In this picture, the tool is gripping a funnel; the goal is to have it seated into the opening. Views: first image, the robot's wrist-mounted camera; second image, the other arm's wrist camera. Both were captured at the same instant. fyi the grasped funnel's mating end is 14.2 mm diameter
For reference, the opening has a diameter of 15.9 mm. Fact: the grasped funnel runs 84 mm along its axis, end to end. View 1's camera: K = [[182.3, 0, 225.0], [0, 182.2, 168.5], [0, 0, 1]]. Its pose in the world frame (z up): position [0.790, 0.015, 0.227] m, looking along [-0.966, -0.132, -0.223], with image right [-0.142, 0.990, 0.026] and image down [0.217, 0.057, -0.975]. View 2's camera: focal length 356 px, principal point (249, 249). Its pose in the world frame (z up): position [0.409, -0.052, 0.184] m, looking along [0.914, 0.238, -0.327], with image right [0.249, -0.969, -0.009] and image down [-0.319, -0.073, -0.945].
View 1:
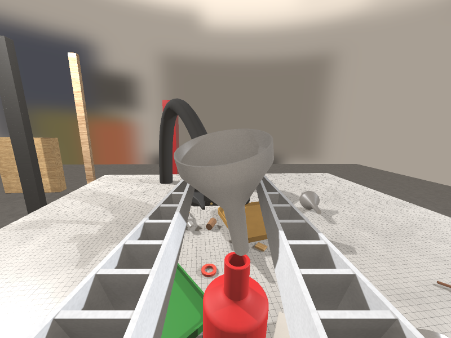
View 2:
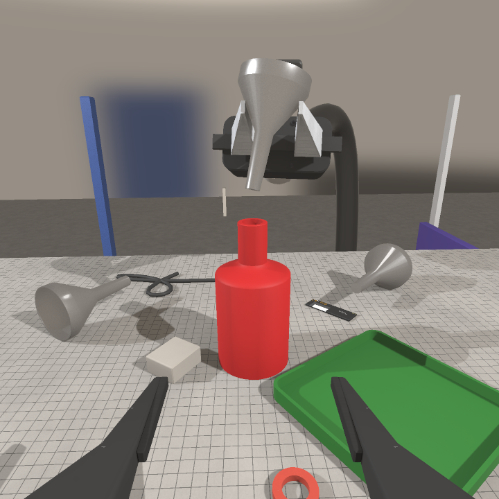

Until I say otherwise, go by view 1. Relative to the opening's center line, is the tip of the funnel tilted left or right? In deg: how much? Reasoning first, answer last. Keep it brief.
Tip at (241, 248)
50 mm back along its center line: (231, 194)
If it were straight, that would be at (244, 185)
The difference has a component of 12.1 px left
At about 1.53 px/mm, that's 12.1 / 1.53 = 7.9 mm
Its top leans asin(7.9 / 50) = 9° that way, so its tip points right
Answer: right, 9°
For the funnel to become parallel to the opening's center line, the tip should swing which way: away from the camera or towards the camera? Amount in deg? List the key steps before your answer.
If it were straight, the funnel would be seen about 54° from end-on
It's seen about 39° from end-on
Its top leans 54 - 39 = 15° towards the camera, so its tip points away from the camera
Answer: towards, 15°
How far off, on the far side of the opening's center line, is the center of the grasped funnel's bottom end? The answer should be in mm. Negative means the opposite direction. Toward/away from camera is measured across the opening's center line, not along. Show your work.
View 1: tip at (241, 248), opening at (237, 259)
View 2: tip at (252, 189), opening at (252, 221)
Let g be the gap along the axis, d the offset away from view 1's camera, and s the offset to the right in view 1
s ≈ 2.8 mm
In view 1 it looks 7.5 mm out along the axis: 0.78 g + 0.63 d - 0.01 s = 7.5
In view 2 it looks 24.2 mm out along the axis: 0.97 g - 0.25 d + 0.05 s = 24.2
Solving: g = 21.1 mm, d = -14.2 mm
Answer: -14.2
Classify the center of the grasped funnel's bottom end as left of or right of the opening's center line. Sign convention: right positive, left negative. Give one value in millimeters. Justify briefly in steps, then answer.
Tip at (241, 248), opening at (237, 259)
Gap along the axis ≈ 21.2 mm
Pushed straight in, it lands at (240, 272)
Its miss has a component of 3.5 px right
Scale that way ≈ 1.24 px/mm
Offset = 3.5 / 1.24 = 2.8 mm
Answer: +2.8
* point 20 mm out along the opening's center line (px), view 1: (238, 239)
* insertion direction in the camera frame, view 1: [-0.03, 0.97, 0.22]
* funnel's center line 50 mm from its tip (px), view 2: (266, 122)
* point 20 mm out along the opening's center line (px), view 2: (252, 194)
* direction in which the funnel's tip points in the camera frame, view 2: [-0.20, 0.97, 0.10]
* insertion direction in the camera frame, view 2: [0.01, 0.94, 0.33]
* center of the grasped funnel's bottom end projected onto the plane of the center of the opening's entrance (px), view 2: (252, 217)
